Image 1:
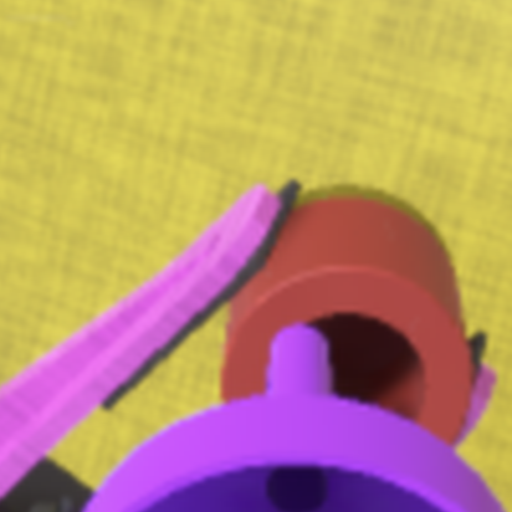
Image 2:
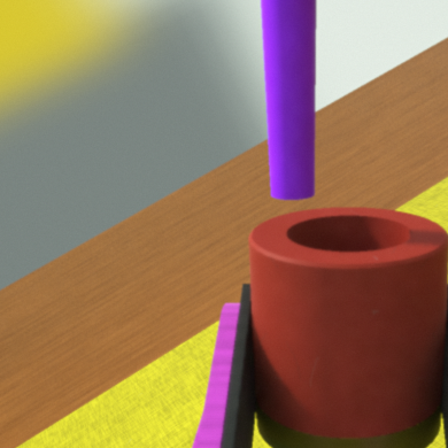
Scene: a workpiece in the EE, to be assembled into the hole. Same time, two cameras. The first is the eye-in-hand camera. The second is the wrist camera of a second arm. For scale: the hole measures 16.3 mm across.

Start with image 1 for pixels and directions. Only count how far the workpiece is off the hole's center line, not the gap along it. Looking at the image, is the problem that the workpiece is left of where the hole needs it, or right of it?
It's left of it.
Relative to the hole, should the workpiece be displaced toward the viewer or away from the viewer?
Away from the viewer
